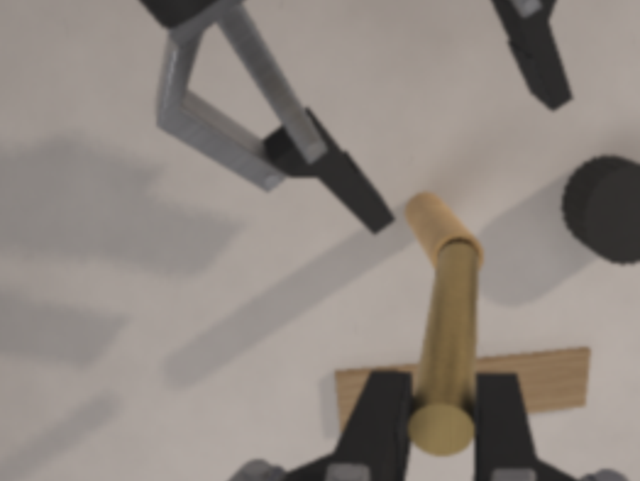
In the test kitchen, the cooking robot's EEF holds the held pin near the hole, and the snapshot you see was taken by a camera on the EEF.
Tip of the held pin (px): (458, 262)
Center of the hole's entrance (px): (458, 258)
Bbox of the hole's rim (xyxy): [437, 237, 479, 278]
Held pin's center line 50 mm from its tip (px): (450, 337)
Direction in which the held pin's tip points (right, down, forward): [0.03, -0.42, 0.91]
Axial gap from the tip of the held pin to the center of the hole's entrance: 18.6 mm
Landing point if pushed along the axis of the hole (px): (446, 246)

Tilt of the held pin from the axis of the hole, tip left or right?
Right

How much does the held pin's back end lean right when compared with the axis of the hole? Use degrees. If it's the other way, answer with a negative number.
-15

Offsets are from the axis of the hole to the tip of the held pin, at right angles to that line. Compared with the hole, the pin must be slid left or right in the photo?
Right

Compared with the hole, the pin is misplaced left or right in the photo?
Left

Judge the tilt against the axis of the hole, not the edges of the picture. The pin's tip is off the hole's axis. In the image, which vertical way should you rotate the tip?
Down

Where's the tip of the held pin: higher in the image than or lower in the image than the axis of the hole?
Higher

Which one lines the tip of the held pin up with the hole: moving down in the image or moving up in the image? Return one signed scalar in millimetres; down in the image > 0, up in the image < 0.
4.7
